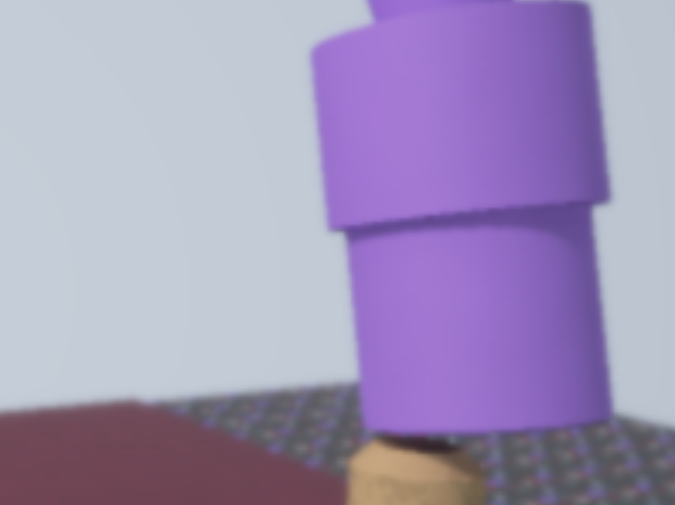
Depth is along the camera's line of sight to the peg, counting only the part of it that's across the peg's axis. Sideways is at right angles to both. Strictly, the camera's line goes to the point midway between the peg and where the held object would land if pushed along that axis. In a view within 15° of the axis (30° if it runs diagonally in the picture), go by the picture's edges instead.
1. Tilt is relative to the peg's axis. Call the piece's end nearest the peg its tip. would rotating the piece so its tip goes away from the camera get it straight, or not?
yes

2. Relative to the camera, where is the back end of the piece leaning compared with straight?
Away from the camera

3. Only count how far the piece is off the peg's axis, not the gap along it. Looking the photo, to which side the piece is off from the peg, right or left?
Right

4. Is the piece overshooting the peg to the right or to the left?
right

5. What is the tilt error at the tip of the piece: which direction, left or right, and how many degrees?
Right, 7°

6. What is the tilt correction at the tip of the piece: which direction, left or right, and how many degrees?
Left, 7°

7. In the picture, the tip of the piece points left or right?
right
